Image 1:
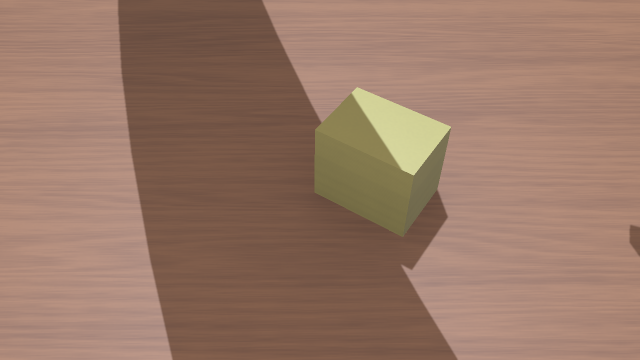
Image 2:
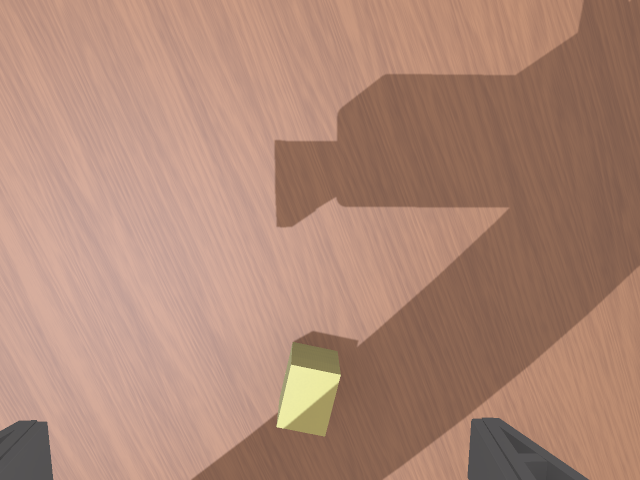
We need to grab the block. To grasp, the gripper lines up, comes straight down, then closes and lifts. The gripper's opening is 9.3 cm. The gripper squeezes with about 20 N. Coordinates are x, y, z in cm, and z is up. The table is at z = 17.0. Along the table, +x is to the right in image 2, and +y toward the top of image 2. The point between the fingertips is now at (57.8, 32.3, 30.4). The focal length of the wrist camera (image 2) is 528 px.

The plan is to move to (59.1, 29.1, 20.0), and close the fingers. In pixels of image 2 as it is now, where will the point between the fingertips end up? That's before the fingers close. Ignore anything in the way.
(315, 373)

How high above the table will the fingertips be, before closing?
3.0 cm

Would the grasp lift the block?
No.

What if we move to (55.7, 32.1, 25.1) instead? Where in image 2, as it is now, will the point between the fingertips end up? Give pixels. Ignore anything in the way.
(212, 357)

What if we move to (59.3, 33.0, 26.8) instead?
(323, 351)
